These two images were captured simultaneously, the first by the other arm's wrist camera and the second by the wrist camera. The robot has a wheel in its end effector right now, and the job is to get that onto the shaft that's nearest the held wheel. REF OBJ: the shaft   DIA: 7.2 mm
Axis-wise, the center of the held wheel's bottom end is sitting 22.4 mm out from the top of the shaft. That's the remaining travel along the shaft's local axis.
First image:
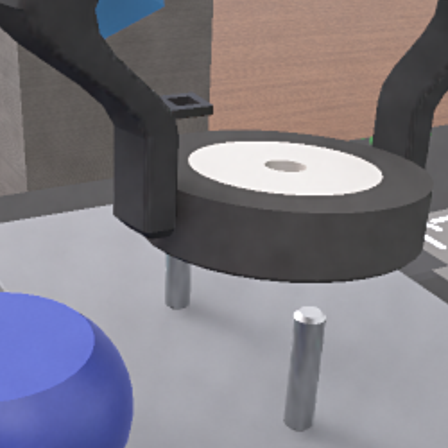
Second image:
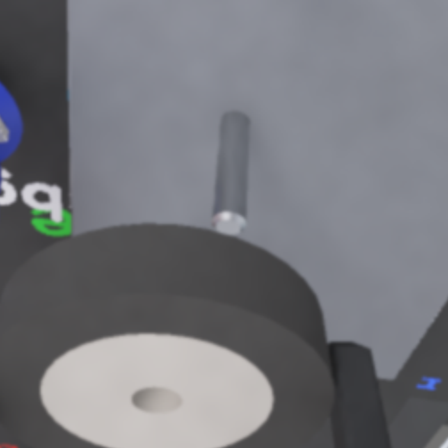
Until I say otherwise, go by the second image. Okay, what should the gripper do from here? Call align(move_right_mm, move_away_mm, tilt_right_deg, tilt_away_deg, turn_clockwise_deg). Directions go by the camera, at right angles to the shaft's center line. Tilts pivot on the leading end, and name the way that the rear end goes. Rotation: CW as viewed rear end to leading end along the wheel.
align(10.8, -0.5, -4, 5, 0)
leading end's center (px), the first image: [279, 229]
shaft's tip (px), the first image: [310, 311]
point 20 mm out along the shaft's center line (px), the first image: [319, 229]
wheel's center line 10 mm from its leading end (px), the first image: [284, 181]
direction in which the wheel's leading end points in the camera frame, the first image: [-0.08, 0.90, 0.43]
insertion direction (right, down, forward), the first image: [-0.08, 0.85, 0.53]
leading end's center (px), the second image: [161, 327]
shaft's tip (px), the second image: [228, 227]
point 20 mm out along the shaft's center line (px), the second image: [222, 320]
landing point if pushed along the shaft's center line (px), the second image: [175, 222]
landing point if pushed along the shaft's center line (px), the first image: [271, 324]
